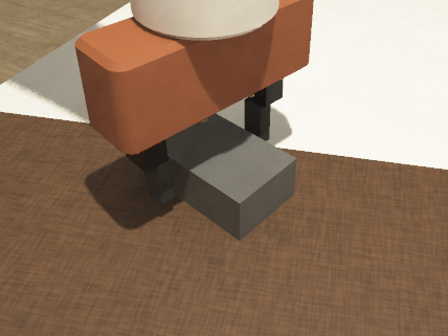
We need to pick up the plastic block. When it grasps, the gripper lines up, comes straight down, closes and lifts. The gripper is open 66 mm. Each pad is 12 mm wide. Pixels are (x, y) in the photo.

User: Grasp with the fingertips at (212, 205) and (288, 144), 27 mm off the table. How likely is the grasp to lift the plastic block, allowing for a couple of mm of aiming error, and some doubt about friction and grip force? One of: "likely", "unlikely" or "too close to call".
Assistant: too close to call
